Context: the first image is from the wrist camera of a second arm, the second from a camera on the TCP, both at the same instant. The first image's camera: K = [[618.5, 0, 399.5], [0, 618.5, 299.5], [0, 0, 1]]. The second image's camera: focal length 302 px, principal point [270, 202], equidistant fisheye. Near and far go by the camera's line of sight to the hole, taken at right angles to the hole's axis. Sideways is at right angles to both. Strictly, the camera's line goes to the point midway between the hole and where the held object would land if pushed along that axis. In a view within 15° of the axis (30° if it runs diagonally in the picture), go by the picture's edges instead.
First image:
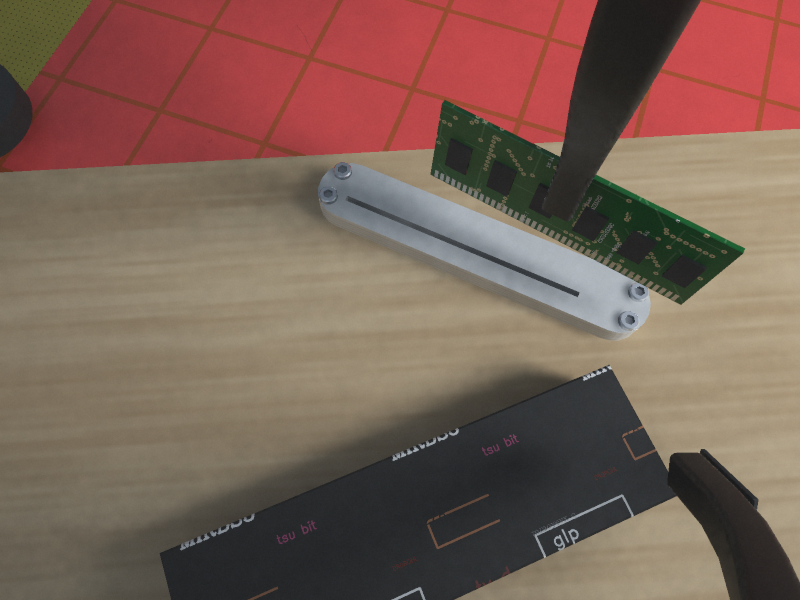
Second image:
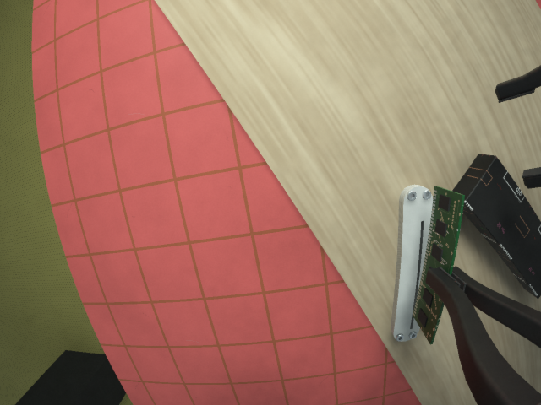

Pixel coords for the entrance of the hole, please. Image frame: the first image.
[459, 244]
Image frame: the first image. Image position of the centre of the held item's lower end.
[552, 235]
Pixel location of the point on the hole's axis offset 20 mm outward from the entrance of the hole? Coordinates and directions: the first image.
[465, 215]
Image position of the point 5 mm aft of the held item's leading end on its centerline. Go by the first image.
[556, 227]
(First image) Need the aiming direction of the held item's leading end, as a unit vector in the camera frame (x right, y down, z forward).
[-0.05, 0.39, 0.92]
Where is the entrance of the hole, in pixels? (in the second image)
[417, 279]
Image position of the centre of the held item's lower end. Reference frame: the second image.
[426, 255]
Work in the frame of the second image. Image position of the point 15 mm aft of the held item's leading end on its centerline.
[436, 264]
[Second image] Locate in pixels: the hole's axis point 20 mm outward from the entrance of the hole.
[429, 292]
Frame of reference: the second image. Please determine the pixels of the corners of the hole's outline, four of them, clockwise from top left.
[421, 223], [423, 223], [412, 327], [410, 327]
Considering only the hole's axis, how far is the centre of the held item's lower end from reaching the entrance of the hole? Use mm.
19.2 mm
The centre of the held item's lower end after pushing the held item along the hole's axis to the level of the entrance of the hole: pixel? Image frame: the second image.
[414, 244]
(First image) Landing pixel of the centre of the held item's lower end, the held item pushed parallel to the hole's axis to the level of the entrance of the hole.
[538, 262]
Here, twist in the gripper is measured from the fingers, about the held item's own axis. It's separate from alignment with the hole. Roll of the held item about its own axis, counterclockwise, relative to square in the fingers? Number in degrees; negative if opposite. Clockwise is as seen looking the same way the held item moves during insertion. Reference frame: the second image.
-1
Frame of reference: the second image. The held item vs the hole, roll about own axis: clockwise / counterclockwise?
clockwise
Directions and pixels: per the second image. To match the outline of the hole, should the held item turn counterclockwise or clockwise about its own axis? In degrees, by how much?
counterclockwise, 6 degrees
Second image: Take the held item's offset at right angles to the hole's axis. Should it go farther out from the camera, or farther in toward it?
Farther out from the camera, 22.4 mm.
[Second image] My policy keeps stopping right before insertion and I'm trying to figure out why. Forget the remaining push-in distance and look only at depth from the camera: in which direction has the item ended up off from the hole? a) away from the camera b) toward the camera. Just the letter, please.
b
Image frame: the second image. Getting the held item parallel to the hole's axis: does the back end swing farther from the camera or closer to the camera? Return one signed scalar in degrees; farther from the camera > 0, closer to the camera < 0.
2
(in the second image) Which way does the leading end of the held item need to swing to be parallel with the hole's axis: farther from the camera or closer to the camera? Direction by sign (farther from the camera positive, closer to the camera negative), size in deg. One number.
-2
